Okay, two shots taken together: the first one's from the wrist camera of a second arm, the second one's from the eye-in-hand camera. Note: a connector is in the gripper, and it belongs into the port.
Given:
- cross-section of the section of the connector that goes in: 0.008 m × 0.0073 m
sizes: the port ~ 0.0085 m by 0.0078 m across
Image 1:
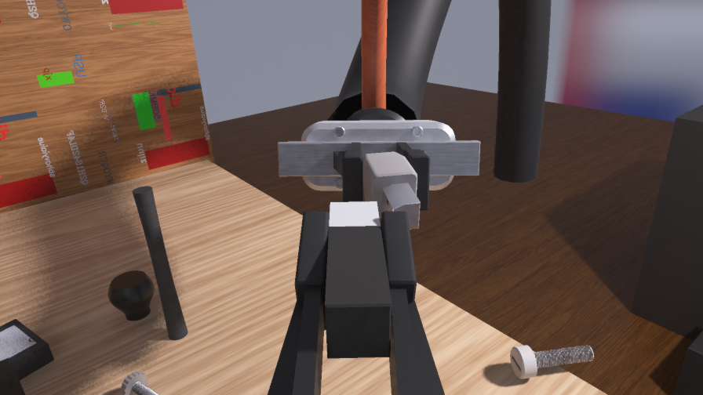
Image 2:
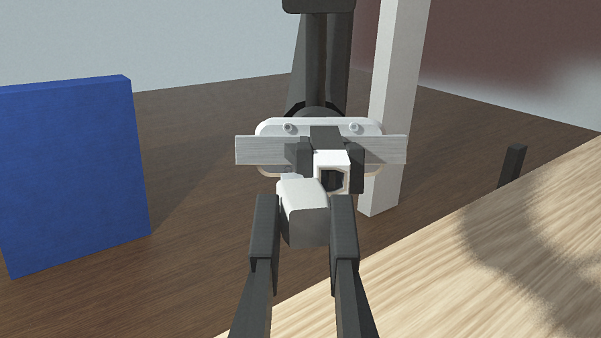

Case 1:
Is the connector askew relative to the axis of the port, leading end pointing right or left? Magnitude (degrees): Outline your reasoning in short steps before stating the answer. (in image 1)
Leading end at [406, 217]
30 mm back along its center line: [380, 170]
If it were straight, that would be at [395, 173]
The difference has a component of 14.3 px left
At about 3.17 px/mm, that's 14.3 / 3.17 = 4.5 mm
Its rear end leans asin(4.5 / 30) = 9° that way, so its leading end points right
Answer: Right, 9°

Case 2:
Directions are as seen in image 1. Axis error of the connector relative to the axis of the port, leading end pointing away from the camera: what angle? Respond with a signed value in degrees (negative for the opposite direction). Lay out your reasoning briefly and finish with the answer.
Leading end at [406, 217]
30 mm back along its center line: [380, 170]
If it were straight, that would be at [395, 173]
The difference has a component of 5.7 px closer to the camera
At about 2.91 px/mm, that's 5.7 / 2.91 = 2.0 mm
Its rear end leans asin(2.0 / 30) = 4° that way, so its leading end points farther from the camera
Answer: 4

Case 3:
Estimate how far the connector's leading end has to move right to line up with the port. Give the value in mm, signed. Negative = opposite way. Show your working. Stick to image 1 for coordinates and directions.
Leading end at [406, 217], port at [353, 222]
Gap along the axis ≈ 2.1 mm
Pushed straight in, it lands at [407, 220]
Its miss has a component of 53.2 px right
Scale that way ≈ 3.89 px/mm
Offset = 53.2 / 3.89 = 13.7 mm
Answer: -13.7

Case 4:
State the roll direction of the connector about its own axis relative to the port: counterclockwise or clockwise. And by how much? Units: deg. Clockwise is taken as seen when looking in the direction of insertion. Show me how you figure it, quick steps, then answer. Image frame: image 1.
Across its leading end, its midline runs from [392, 218] to [419, 215]
Matched to the port, that would run from [392, 218] to [419, 215]
So it's rolled about 0°
Answer: 0°

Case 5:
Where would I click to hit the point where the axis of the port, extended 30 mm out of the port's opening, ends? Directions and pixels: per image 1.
[351, 177]

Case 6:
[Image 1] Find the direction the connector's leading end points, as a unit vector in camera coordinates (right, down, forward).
[0.18, 0.46, -0.87]

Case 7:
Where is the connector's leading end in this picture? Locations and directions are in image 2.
[291, 183]

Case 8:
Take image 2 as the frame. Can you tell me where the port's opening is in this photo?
[332, 181]

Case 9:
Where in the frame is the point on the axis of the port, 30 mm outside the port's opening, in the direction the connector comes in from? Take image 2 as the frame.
[342, 229]

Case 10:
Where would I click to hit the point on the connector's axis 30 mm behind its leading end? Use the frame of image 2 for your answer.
[309, 228]

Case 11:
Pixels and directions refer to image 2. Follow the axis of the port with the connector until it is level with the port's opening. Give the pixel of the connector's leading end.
[291, 180]
